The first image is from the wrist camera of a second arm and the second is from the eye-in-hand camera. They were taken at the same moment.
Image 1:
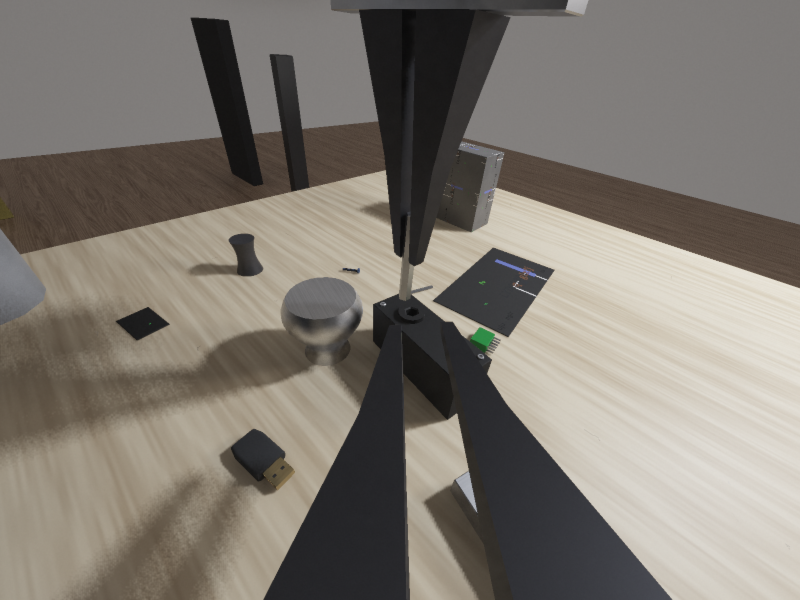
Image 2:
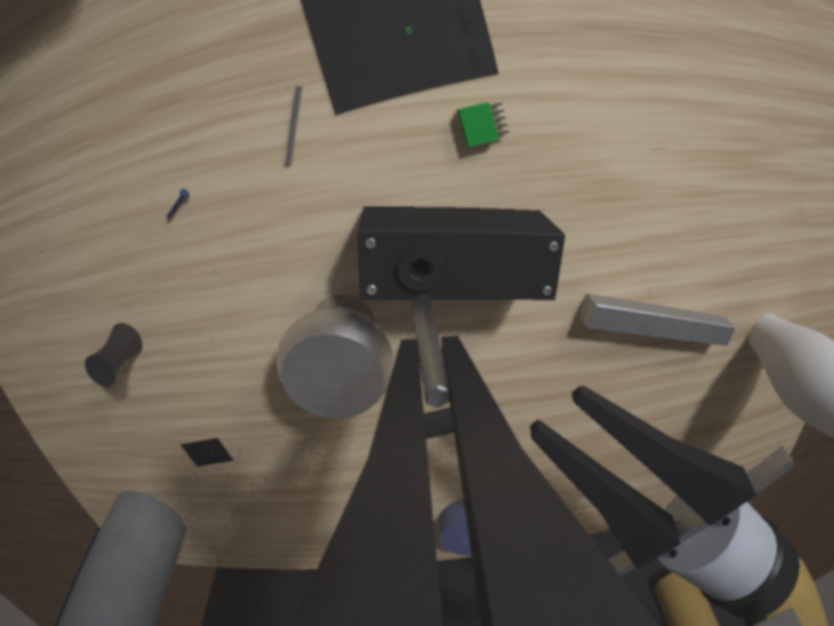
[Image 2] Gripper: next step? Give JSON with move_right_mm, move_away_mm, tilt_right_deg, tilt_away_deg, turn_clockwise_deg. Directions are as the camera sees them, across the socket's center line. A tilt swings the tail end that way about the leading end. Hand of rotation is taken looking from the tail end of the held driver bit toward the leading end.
{"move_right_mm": 1.6, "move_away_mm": -7.4, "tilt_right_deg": -2, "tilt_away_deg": 0, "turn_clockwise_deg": 4}
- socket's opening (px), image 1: (411, 311)
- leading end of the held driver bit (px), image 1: (404, 297)
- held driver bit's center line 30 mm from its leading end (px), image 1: (408, 260)
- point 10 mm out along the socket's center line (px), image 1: (412, 300)
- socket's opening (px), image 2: (420, 269)
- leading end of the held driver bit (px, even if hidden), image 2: (420, 302)
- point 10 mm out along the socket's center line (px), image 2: (422, 279)
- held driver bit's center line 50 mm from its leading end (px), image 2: (434, 375)
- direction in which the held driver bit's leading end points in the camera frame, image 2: [-0.07, -0.47, 0.88]
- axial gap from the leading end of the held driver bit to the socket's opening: 15.6 mm
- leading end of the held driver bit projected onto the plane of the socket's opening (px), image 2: (419, 285)
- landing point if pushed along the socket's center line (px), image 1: (403, 314)

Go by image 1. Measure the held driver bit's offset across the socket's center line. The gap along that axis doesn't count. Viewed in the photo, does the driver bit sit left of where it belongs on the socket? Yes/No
Yes

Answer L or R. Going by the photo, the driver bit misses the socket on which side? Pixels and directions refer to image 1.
L

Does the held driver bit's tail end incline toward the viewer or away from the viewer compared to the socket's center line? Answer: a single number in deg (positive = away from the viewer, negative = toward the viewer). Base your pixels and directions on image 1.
-1.3
